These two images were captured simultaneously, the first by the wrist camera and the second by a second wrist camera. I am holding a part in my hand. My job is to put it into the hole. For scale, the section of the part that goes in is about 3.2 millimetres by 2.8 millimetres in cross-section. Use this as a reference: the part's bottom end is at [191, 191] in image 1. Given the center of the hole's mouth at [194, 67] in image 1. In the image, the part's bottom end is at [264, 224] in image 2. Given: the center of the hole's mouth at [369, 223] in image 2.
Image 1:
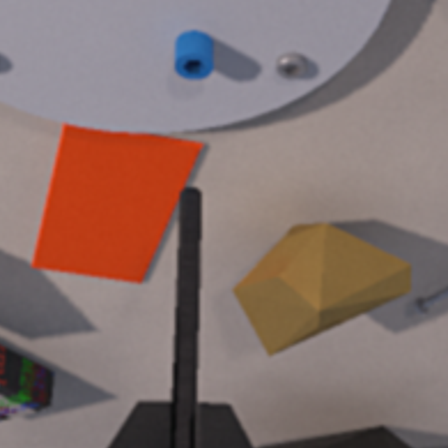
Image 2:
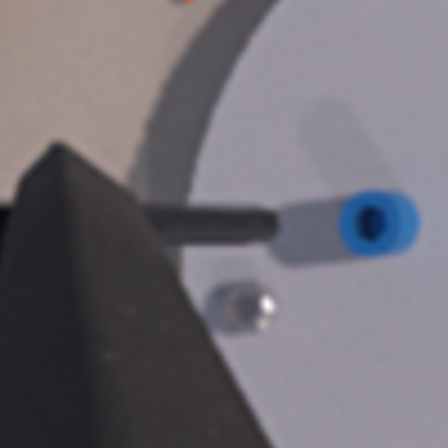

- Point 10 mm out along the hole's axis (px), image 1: [192, 117]
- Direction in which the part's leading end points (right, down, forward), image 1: [0.07, -0.87, 0.50]
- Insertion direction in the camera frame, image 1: [0.07, -0.87, 0.50]
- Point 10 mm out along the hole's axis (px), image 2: [327, 224]
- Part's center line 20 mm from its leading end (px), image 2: [144, 224]
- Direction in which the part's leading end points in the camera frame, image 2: [0.59, 0.14, 0.79]
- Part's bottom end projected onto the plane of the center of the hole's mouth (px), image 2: [370, 223]
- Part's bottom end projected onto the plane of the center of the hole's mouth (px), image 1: [193, 66]

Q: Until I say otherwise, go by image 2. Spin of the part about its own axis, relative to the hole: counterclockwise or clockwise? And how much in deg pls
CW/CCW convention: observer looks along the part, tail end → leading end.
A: Can't tell exactly from this view: somewhere between 25° clockwise and 5° counterclockwise. A closer look or another angle would help.

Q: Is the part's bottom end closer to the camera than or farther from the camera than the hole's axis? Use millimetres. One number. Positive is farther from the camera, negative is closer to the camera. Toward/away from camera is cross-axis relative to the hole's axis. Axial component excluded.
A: 0.0
